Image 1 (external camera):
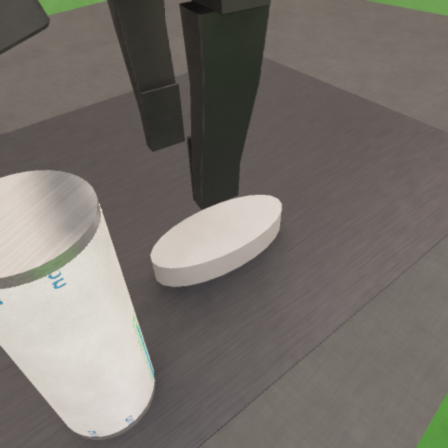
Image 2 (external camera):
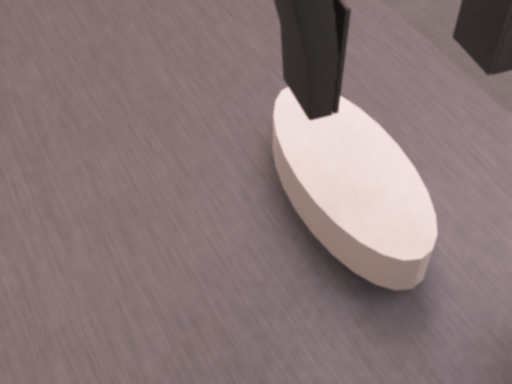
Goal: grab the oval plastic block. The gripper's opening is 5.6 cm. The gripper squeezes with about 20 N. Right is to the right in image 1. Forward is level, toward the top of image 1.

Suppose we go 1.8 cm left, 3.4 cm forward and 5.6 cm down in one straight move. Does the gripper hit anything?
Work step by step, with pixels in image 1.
Path of the gripper's tip: (188, 168) to (174, 202)
Height above the table: 8.3 cm to 2.7 cm
Nothing is in the way.
Answer: No.
